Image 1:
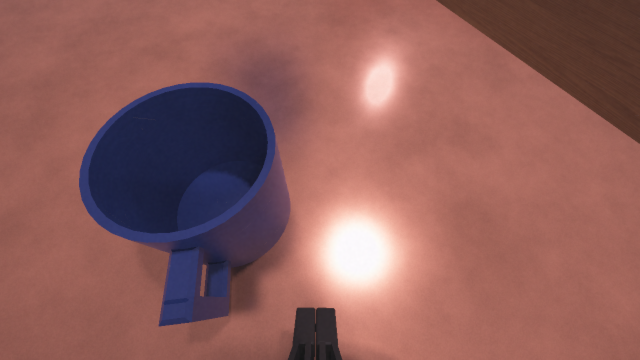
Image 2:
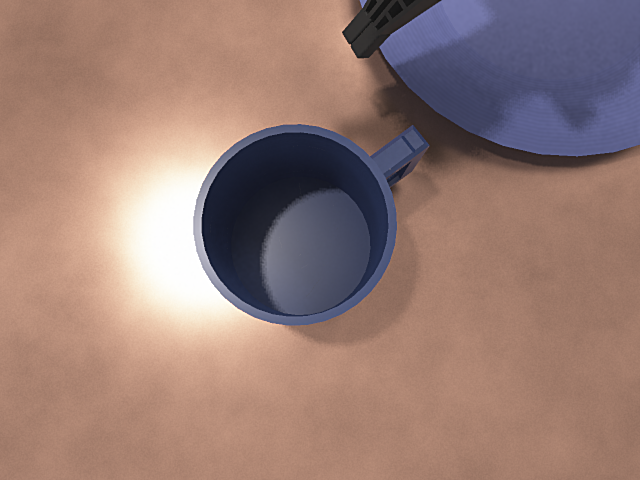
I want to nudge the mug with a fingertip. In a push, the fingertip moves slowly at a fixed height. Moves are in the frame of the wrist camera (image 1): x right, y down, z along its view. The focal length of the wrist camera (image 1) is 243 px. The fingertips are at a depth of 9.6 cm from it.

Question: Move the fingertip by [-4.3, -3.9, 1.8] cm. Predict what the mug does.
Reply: It slides along with almost no turn.
